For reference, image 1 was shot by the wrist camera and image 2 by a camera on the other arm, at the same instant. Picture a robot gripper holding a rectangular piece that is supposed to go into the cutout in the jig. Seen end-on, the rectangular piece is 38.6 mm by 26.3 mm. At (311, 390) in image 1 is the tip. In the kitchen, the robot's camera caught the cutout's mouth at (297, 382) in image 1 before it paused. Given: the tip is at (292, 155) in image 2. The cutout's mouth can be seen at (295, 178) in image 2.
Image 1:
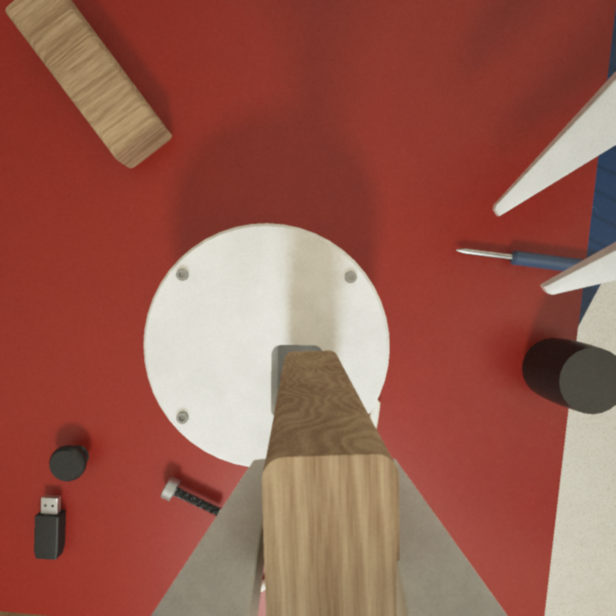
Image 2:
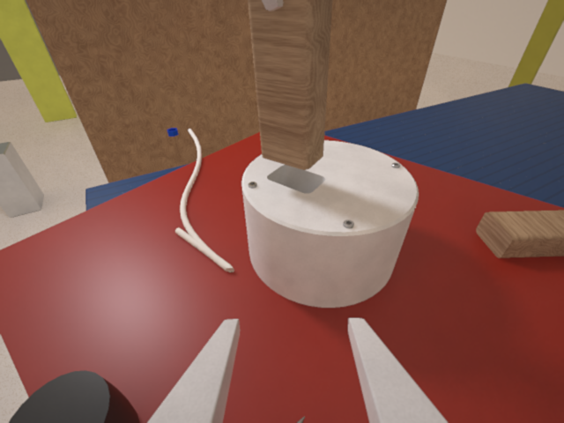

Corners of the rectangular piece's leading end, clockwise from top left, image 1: (283, 351), (338, 350), (339, 428), (285, 429)
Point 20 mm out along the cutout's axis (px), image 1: (295, 391)
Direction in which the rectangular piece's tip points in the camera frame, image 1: [-0.02, -0.06, 1.00]
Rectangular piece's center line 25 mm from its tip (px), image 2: (291, 121)
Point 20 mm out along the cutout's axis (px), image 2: (296, 154)
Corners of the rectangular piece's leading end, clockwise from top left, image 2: (259, 157), (280, 142), (325, 154), (307, 171)
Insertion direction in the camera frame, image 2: [0.01, 0.79, 0.62]
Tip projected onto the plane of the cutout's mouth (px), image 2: (291, 183)
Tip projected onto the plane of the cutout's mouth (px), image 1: (311, 379)

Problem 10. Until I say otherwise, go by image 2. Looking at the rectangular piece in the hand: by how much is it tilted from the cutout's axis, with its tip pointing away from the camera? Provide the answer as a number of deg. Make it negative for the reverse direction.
+1

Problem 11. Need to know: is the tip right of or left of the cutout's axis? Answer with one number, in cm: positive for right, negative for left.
-0.30

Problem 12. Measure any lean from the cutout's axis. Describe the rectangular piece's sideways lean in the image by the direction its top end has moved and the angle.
Left, 2°

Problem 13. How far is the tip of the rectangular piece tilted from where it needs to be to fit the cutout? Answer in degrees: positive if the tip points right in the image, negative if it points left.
+2°

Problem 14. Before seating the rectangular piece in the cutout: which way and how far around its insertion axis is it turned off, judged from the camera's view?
counterclockwise 2°

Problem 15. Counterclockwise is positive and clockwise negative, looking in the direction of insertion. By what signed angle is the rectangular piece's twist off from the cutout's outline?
+2°

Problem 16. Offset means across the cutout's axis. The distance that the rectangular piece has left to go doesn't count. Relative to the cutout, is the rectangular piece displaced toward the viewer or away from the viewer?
Toward the viewer

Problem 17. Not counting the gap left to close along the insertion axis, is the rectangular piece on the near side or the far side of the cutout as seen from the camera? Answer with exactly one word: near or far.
near
